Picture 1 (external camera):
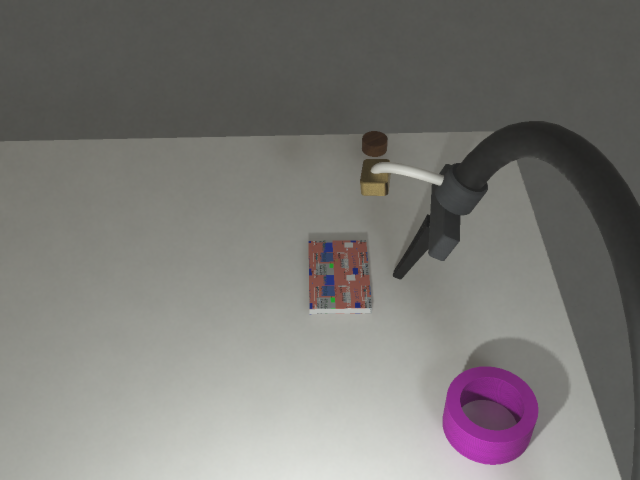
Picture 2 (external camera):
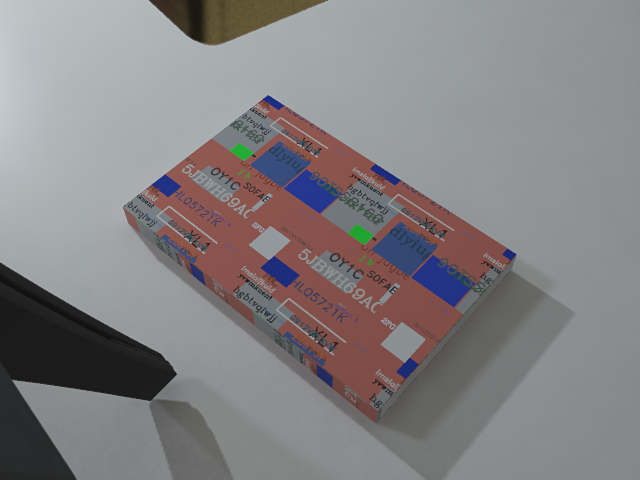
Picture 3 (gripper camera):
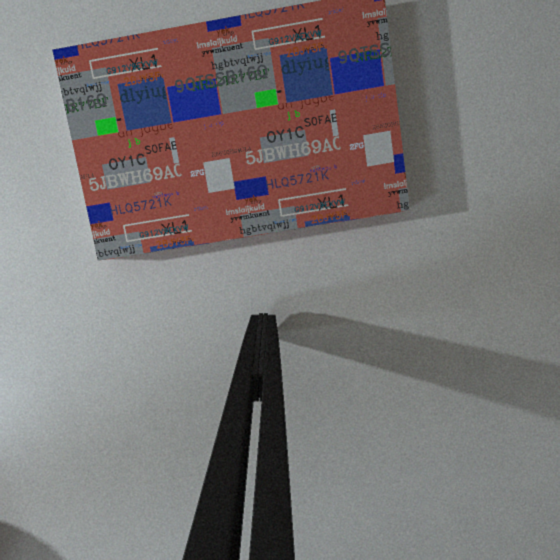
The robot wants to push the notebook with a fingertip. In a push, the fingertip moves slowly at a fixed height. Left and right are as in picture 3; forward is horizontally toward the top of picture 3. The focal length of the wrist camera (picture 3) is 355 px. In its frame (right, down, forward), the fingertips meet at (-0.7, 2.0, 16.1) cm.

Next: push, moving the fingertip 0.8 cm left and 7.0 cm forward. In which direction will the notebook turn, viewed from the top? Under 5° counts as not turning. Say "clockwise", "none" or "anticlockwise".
none

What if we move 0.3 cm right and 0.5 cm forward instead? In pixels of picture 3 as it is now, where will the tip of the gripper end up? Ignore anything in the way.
(269, 314)
